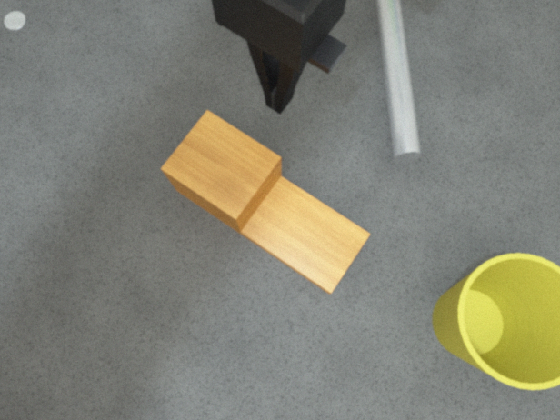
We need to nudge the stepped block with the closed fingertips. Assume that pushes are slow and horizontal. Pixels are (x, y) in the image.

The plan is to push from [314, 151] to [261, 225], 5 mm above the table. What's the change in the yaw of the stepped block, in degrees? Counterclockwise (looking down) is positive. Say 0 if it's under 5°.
-36
